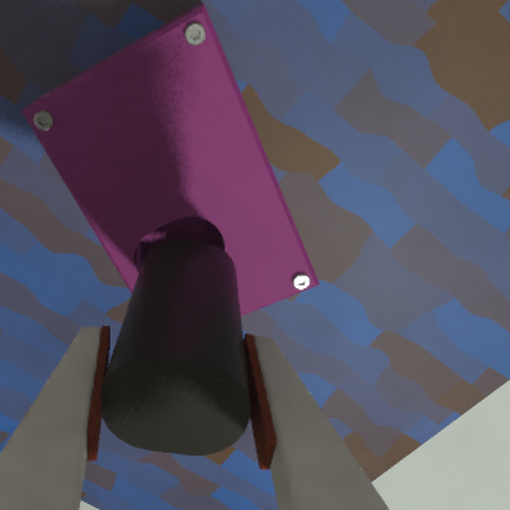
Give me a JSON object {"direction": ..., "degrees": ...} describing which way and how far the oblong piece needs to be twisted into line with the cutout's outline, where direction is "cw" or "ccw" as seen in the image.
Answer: {"direction": "ccw", "degrees": 31}
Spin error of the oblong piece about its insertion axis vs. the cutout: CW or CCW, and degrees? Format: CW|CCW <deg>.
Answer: CW 31
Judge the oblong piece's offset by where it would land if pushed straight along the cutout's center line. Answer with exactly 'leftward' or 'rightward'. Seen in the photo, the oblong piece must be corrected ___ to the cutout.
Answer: leftward
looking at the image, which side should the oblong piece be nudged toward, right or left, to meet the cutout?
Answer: left
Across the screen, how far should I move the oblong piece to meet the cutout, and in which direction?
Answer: 3.2 mm to the left
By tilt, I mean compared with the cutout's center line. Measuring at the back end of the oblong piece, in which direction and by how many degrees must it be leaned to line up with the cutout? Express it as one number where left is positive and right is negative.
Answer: -3°
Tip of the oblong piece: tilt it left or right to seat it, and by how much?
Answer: Left by 3°
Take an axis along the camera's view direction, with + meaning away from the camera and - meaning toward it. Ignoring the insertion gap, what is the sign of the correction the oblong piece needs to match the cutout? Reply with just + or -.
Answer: -
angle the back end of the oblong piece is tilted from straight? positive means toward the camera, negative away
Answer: +5°
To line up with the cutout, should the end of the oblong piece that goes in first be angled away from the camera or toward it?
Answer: toward
